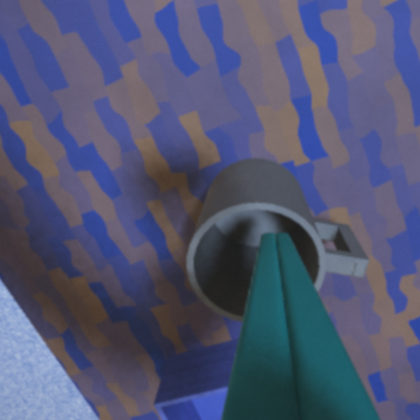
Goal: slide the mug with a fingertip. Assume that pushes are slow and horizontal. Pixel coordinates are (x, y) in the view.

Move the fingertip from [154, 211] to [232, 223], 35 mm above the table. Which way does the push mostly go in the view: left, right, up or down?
right

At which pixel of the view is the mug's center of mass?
[265, 227]

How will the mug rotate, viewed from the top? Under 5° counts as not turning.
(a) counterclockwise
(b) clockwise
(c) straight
c
